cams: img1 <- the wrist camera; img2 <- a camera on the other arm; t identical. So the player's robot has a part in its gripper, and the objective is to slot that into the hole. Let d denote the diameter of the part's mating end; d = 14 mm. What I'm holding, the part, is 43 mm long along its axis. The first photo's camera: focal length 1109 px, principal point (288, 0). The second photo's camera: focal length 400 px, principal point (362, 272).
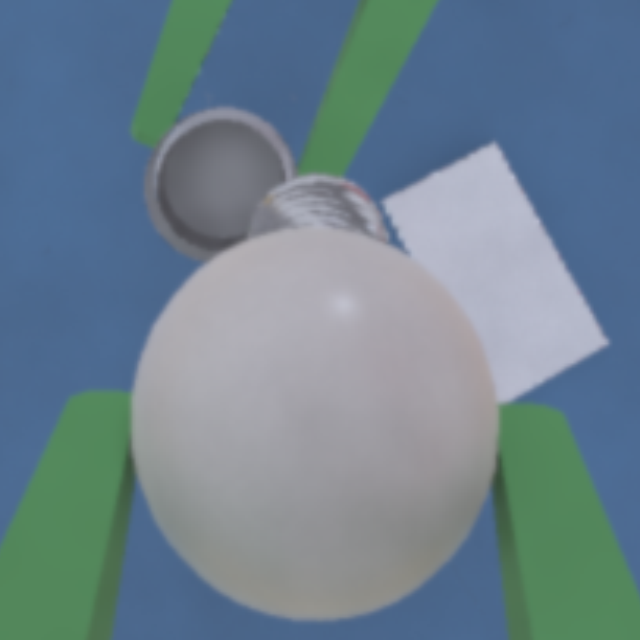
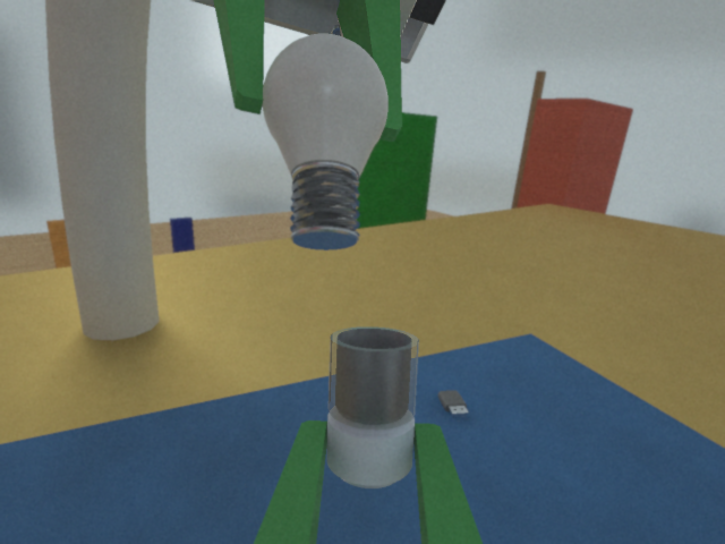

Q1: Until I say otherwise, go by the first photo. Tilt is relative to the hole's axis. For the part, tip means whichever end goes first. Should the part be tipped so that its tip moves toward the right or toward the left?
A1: Its tip should move toward the left.
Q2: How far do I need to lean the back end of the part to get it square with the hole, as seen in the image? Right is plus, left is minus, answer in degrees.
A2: 4°
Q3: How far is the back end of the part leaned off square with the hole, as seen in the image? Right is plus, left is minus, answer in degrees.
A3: -4°
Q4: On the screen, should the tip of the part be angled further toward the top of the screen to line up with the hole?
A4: No
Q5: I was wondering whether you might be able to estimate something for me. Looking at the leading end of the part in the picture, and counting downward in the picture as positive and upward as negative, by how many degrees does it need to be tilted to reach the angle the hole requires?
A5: +18°
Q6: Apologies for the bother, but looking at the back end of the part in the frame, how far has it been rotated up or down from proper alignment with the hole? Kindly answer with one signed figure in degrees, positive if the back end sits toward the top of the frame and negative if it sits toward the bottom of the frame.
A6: -18°
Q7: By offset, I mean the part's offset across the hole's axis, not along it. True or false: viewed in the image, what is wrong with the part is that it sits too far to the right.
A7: True
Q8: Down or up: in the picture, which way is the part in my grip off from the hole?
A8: down
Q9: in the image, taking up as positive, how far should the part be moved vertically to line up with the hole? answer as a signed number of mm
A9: +3.7 mm
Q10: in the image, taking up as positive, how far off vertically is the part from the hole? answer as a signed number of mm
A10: -3.7 mm
